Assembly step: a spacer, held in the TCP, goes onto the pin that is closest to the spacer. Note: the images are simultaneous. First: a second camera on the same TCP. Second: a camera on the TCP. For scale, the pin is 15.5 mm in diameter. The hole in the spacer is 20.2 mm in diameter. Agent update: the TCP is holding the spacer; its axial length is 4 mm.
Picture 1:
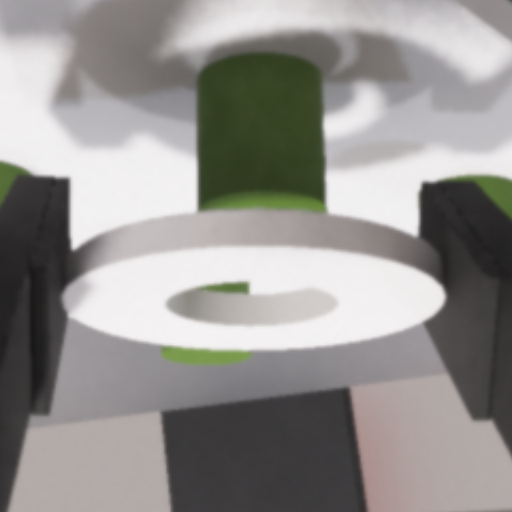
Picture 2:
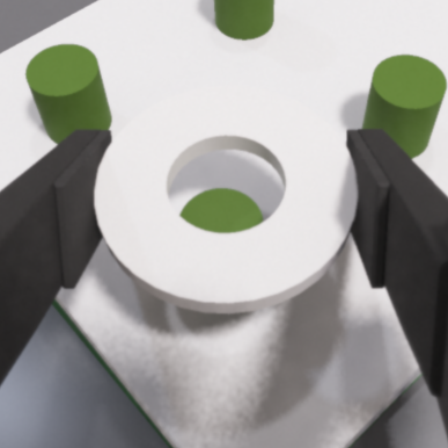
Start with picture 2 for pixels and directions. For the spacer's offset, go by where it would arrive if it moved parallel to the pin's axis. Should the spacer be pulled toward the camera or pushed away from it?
pulled
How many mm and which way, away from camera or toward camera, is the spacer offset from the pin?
2 mm away from the camera.
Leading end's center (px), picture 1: (250, 270)
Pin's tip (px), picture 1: (262, 214)
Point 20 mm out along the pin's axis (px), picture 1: (265, 382)
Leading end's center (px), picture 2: (226, 195)
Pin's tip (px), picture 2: (220, 223)
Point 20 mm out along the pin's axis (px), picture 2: (215, 155)
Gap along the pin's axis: 6 mm
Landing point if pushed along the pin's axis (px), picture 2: (228, 215)
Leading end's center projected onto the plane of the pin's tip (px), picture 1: (249, 218)
